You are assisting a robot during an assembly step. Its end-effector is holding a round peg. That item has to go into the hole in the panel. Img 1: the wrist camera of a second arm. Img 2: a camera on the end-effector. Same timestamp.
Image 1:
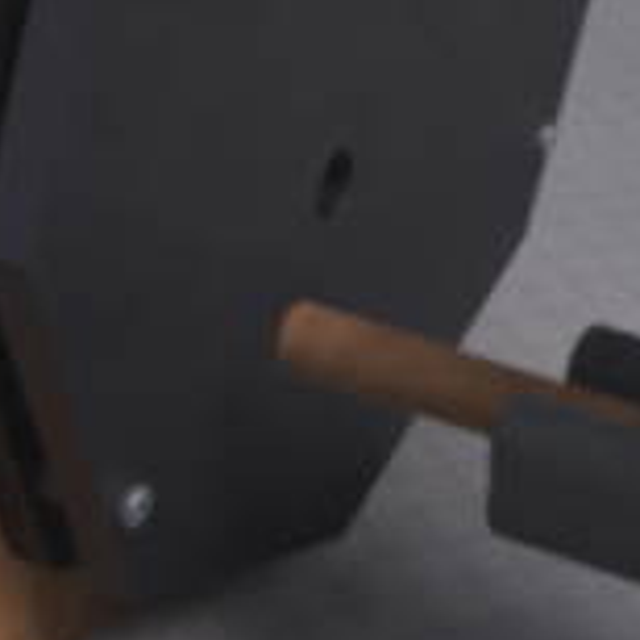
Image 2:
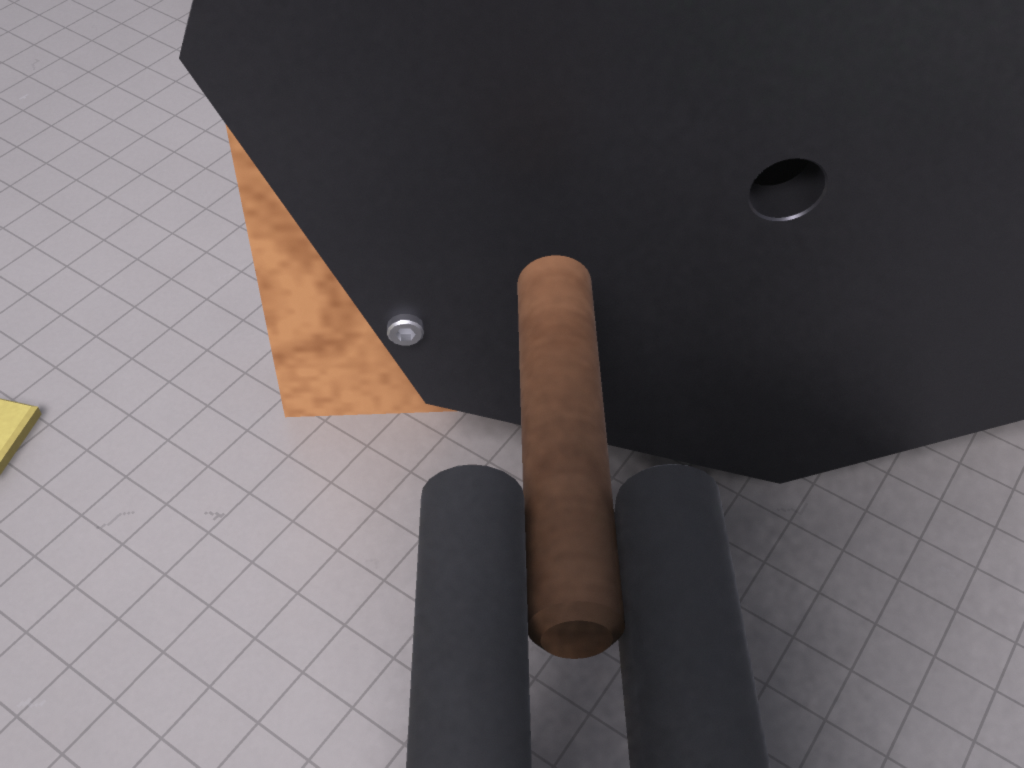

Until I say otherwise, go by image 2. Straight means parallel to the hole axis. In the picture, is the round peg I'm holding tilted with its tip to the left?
No
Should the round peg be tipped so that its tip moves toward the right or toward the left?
Its tip should move toward the left.
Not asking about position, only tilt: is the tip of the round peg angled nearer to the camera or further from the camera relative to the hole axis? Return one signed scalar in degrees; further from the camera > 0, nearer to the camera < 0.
4
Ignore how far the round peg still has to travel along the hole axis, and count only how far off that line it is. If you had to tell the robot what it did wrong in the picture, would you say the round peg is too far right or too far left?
I'd say it's too far left.
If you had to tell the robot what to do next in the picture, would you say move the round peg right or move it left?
I'd say move it right.
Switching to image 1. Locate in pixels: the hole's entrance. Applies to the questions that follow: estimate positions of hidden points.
[334, 186]
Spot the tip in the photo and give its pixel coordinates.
[288, 334]
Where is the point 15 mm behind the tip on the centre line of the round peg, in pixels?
[414, 374]
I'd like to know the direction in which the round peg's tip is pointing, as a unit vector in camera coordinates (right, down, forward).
[-0.88, -0.29, 0.38]
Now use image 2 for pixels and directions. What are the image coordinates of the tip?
[554, 277]
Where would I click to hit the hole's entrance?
[787, 190]
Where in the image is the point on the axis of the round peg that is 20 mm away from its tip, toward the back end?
[563, 423]
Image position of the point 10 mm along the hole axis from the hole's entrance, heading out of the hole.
[810, 254]
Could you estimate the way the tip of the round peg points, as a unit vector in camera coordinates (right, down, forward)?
[-0.01, -0.72, 0.70]
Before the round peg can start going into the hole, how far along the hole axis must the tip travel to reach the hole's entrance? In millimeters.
8.5 mm
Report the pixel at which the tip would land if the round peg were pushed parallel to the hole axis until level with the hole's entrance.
[546, 222]
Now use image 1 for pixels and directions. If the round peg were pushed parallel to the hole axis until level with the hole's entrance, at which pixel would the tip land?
[216, 309]
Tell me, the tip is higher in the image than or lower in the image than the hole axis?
Lower
